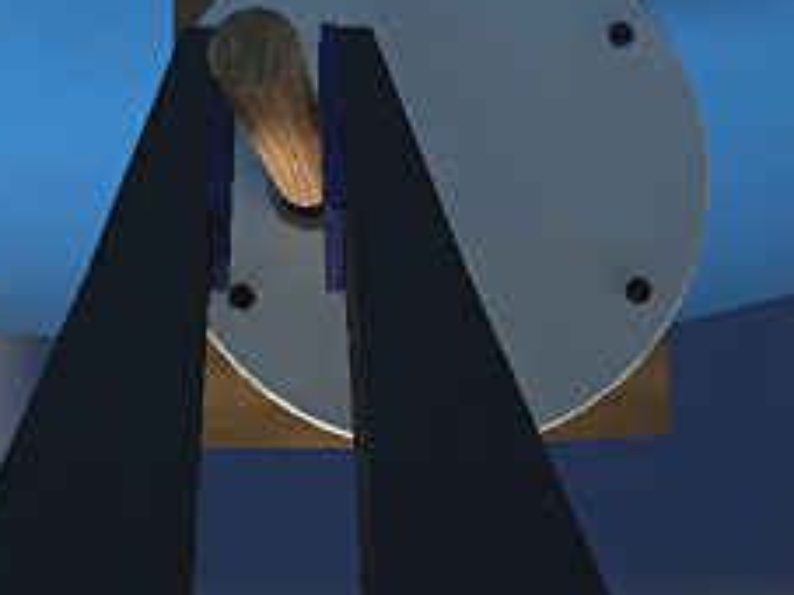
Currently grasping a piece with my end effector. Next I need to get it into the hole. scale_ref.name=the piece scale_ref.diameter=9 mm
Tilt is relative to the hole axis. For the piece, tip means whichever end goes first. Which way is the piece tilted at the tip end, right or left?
Right
